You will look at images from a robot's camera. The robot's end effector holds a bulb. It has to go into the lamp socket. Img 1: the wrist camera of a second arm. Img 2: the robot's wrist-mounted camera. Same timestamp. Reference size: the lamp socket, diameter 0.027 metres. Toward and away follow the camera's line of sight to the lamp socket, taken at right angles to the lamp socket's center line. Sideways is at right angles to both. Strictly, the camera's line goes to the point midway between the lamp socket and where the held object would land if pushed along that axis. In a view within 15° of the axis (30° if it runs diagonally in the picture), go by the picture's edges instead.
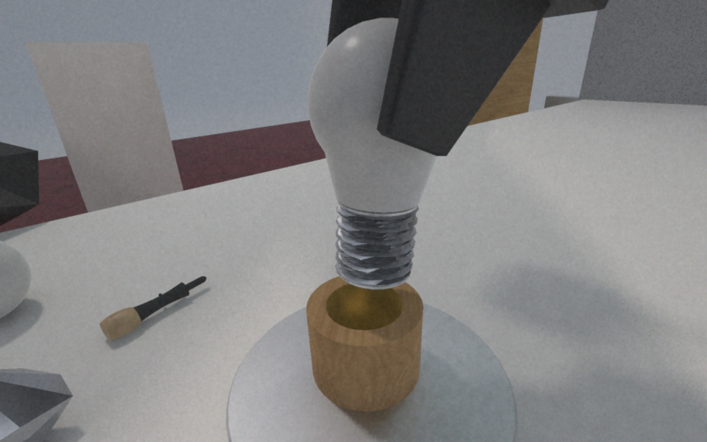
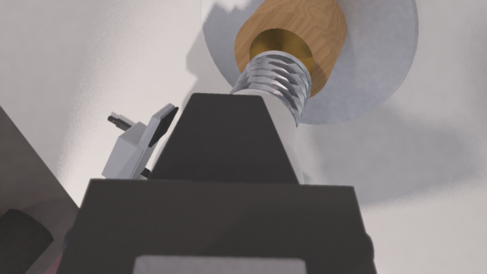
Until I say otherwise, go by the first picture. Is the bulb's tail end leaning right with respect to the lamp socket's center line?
Yes
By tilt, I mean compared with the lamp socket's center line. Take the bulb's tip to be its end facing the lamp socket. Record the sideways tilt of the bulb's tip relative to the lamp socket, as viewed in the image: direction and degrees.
Left, 4°
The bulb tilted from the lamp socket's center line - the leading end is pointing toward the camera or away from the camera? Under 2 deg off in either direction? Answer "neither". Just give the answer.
neither
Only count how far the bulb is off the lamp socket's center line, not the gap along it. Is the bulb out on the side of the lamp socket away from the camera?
Yes
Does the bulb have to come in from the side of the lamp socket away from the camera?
Yes
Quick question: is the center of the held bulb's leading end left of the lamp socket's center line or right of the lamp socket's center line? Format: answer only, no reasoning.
Right
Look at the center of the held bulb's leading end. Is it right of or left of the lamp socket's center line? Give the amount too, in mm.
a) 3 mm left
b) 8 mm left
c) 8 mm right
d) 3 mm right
d
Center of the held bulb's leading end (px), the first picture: (373, 270)
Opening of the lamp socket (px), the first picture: (364, 303)
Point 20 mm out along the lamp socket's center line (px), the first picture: (363, 253)
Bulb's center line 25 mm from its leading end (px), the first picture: (377, 199)
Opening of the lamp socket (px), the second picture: (280, 60)
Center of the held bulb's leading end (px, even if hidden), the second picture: (278, 79)
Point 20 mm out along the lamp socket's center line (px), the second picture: (262, 87)
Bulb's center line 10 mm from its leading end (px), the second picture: (270, 95)
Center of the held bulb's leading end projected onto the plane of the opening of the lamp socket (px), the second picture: (289, 62)
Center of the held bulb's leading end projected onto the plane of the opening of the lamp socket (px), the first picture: (373, 301)
